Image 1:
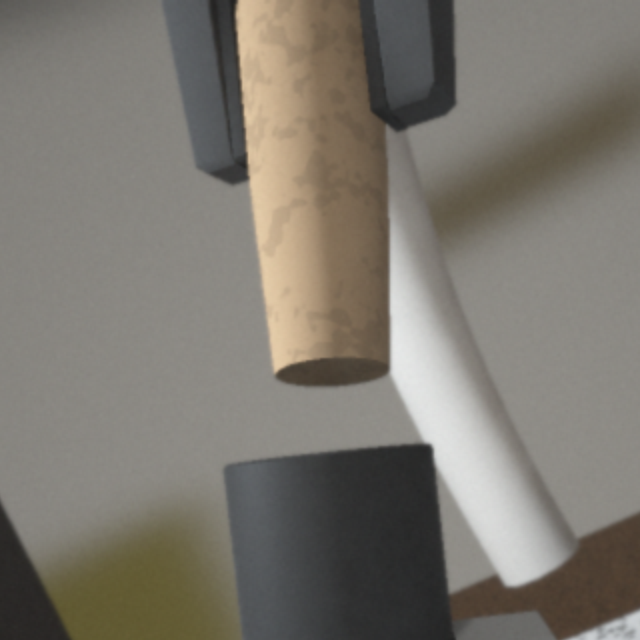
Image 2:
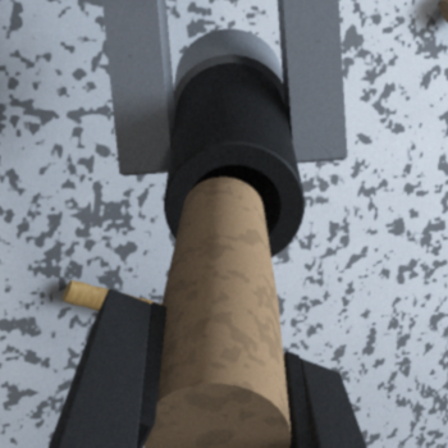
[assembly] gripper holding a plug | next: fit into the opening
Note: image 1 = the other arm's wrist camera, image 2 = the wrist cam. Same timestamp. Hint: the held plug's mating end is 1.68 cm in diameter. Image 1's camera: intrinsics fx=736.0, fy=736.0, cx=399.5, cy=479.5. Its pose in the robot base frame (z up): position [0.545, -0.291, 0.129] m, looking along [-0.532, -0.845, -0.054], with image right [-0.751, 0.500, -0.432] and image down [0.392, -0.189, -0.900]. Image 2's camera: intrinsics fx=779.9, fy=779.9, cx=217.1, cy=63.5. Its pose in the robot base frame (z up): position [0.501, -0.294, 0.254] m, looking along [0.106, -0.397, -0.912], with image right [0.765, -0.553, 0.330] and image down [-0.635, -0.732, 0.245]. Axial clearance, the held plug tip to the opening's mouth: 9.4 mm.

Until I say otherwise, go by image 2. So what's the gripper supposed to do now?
Tilt the plug's back end 7° towards the camera, pivoting on its tip. Shift the plug 2.0 mm right and 4.4 mm away from the camera. Then slide it straight in.
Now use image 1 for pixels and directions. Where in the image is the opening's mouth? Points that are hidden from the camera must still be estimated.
[329, 454]
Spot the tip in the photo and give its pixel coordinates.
[333, 373]
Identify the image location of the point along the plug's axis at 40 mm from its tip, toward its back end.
[311, 59]
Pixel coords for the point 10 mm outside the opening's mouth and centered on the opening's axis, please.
[320, 374]
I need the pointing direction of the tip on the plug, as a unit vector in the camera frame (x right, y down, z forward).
[0.08, 0.99, -0.10]
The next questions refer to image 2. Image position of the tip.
[223, 211]
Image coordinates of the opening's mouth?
[234, 207]
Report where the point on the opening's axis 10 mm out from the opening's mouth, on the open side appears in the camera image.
[235, 235]
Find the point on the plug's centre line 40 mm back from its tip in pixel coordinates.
[217, 401]
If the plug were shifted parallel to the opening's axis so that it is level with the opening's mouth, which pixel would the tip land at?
[222, 186]
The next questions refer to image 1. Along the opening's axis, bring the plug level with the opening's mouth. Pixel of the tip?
[341, 451]
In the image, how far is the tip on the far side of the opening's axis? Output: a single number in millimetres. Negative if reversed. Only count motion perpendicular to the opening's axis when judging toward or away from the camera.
-4.5
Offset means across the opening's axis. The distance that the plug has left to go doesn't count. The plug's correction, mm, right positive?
-1.6 mm
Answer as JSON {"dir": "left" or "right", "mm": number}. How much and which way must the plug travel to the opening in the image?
{"dir": "left", "mm": 1.6}
